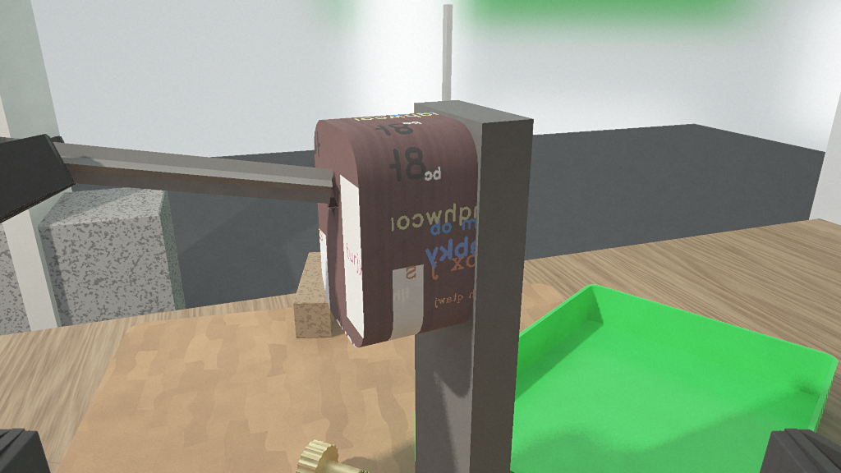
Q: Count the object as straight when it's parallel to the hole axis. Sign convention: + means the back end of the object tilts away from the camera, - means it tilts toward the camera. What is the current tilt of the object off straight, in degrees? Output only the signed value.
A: +6.9
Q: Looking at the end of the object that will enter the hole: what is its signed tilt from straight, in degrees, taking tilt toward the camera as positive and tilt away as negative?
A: 6.9°
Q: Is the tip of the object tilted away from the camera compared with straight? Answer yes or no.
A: no
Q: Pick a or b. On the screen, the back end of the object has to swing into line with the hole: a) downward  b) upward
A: a
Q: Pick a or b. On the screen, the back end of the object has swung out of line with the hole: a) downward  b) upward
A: b
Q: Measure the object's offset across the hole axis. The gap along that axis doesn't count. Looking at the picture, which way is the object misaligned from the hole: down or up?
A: Up
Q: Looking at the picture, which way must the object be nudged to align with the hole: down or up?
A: Down
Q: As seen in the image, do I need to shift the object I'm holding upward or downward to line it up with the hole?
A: downward
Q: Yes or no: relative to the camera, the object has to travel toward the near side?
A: No
